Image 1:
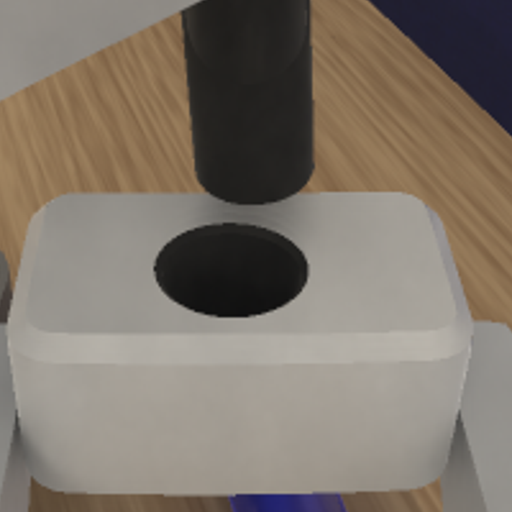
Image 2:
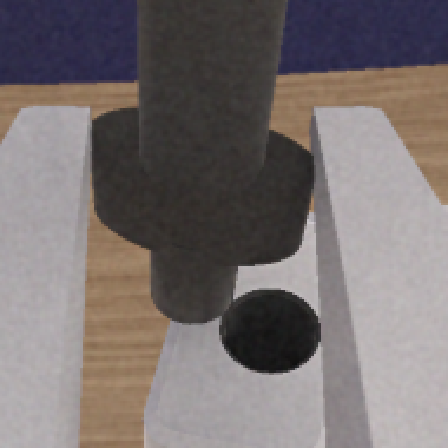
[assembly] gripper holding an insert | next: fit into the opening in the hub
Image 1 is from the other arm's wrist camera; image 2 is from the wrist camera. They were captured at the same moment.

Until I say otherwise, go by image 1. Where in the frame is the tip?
[254, 171]
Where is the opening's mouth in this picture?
[231, 267]
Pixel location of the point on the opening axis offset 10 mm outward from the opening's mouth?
[233, 164]
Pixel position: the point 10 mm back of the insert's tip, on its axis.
[249, 73]
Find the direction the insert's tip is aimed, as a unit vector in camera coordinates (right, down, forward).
[0.07, 0.87, 0.50]
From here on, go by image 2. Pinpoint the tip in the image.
[192, 289]
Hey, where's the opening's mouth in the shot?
[270, 330]
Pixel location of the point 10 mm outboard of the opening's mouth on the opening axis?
[277, 288]
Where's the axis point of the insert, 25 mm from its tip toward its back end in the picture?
[200, 178]
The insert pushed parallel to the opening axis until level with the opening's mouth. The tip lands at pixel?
[191, 300]
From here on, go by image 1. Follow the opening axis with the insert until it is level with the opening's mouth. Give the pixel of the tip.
[254, 195]
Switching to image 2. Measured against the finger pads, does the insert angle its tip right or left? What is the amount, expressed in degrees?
1° left
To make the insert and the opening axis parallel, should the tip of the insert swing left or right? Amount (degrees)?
1° right
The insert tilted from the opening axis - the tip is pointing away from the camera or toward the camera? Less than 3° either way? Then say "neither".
Away
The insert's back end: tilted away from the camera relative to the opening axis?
No
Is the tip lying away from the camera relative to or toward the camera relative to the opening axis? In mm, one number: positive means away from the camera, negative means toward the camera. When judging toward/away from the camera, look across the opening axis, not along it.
3.5
